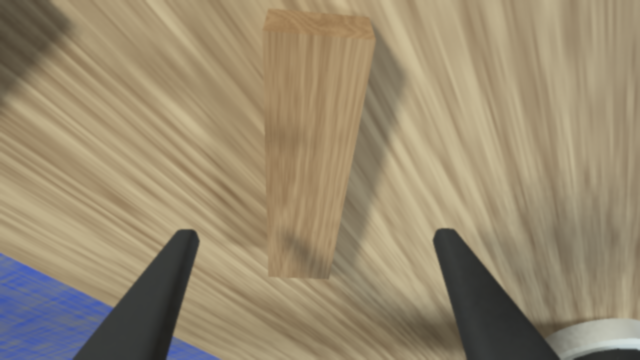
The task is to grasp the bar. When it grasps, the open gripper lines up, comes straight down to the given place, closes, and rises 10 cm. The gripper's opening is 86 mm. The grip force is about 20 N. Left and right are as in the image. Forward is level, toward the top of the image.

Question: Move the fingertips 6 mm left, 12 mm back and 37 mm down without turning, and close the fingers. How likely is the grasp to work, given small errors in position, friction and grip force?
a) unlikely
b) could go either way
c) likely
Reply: b

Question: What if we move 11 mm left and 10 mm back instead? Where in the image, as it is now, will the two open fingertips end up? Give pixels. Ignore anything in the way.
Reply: (176, 252) and (401, 251)

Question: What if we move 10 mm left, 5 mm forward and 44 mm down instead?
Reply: (196, 148) and (390, 148)

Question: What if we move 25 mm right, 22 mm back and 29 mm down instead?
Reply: (279, 213) and (463, 213)

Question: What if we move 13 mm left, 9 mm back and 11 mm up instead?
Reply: (160, 276) and (399, 275)

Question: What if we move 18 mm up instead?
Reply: (185, 279) and (446, 278)

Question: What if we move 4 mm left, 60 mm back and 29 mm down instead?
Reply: (229, 261) and (389, 260)
